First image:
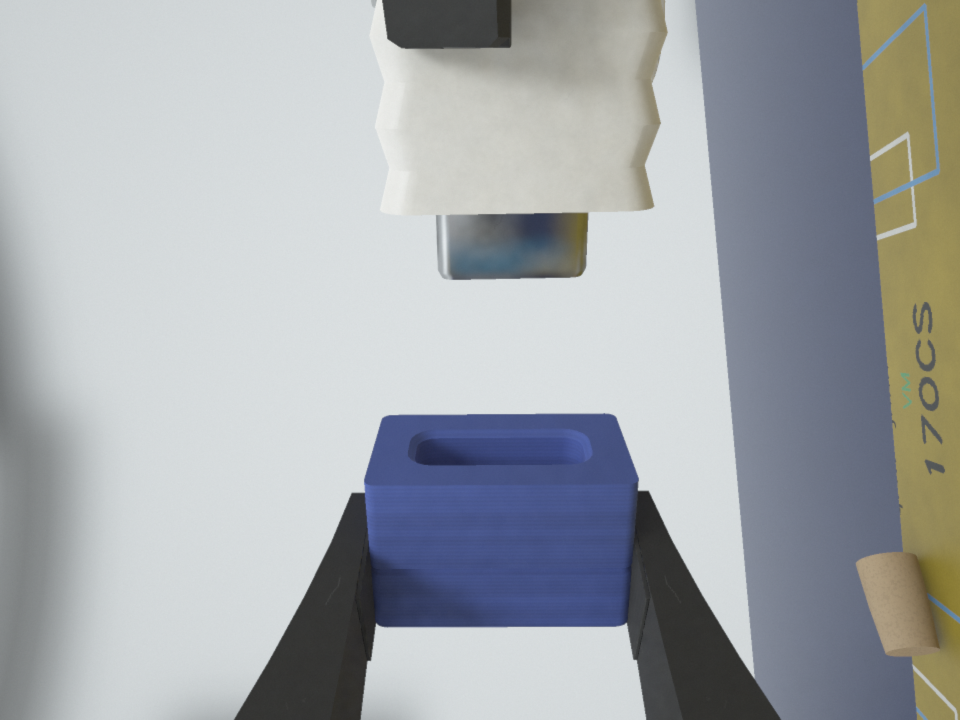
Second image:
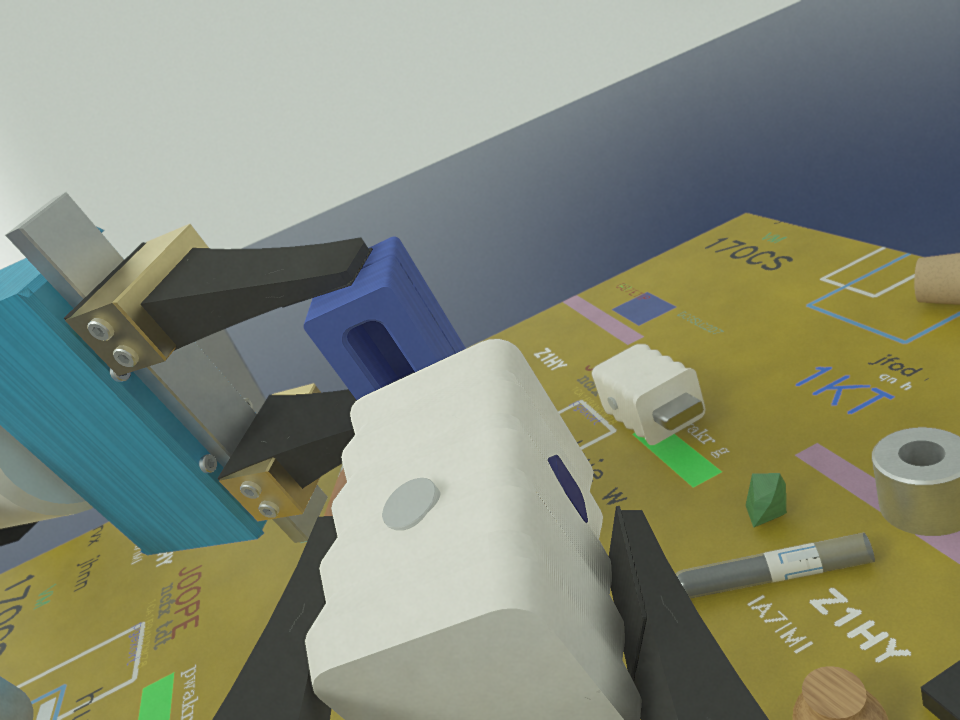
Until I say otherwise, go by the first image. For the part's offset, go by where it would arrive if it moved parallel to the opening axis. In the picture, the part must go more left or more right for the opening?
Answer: More left
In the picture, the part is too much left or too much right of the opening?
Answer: Too much right
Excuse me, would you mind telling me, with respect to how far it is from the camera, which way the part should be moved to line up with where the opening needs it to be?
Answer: Nearer the camera
